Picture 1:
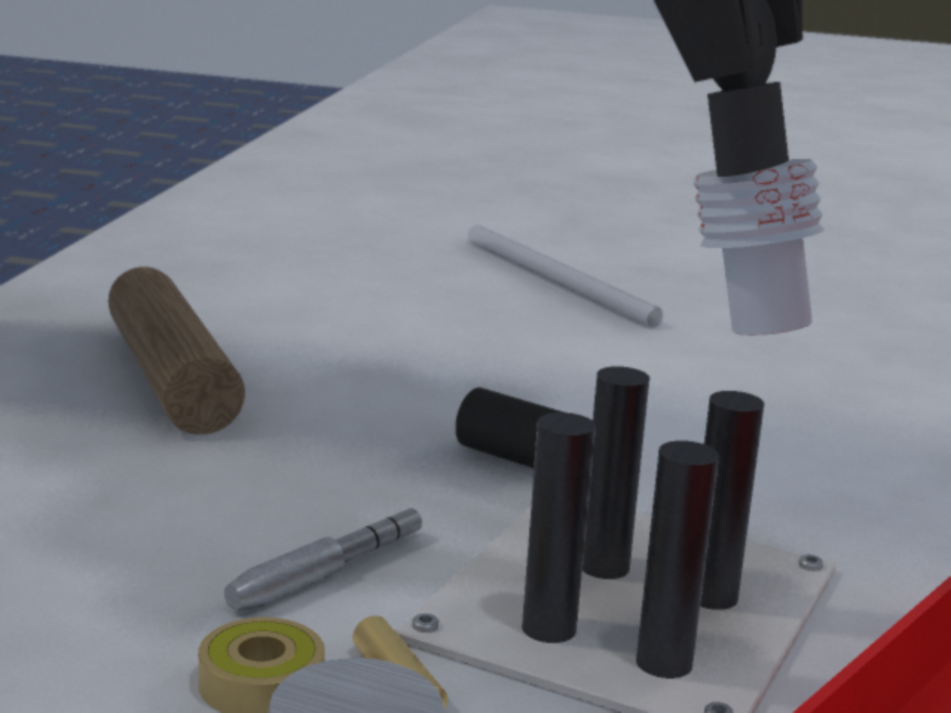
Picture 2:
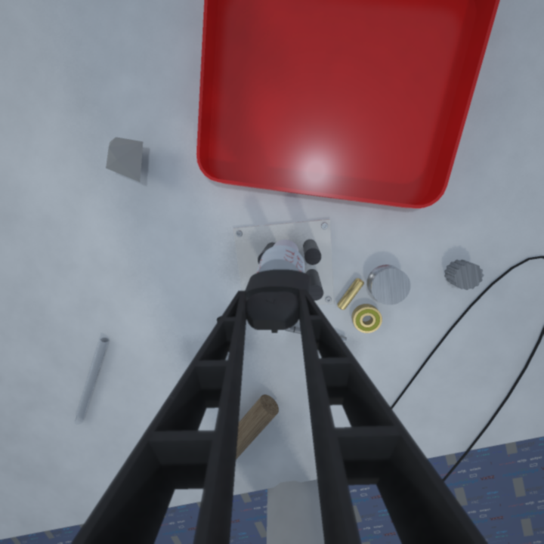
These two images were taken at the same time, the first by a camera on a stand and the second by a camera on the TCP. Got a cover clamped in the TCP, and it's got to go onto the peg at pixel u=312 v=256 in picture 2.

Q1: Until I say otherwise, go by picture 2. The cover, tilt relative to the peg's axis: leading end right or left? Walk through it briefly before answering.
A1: Leading end at (285, 251)
50 mm back along its center line: (275, 295)
If it were straight, that would be at (280, 269)
The difference has a component of 4.9 px left
At about 2.08 px/mm, that's 4.9 / 2.08 = 2.4 mm
Its rear end leans asin(2.4 / 50) = 3° that way, so its leading end points right
=> right

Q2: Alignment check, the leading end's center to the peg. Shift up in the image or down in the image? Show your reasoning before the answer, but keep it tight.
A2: Leading end at (285, 251), peg at (312, 256)
Gap along the axis ≈ 24.9 mm
Pushed straight on, it lands at (286, 245)
Its miss has a component of 10.7 px up in the image
Scale that way ≈ 1.34 px/mm
Offset = 10.7 / 1.34 = 8.0 mm
=> down

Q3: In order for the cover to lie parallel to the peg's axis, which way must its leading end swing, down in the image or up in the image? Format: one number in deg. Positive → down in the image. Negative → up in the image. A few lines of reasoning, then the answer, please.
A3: Leading end at (285, 251)
50 mm back along its center line: (275, 295)
If it were straight, that would be at (280, 269)
The difference has a component of 26.7 px down in the image
At about 2.0 px/mm, that's 26.7 / 2.0 = 13.4 mm
Its rear end leans asin(13.4 / 50) = 16° that way, so its leading end points up in the image
=> 16
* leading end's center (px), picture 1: (772, 327)
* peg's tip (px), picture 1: (688, 452)
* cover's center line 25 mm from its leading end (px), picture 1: (758, 211)
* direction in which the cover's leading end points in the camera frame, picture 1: [0.15, 0.97, 0.17]
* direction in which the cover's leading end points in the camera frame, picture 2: [0.13, -0.50, 0.86]
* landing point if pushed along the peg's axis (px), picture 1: (757, 434)
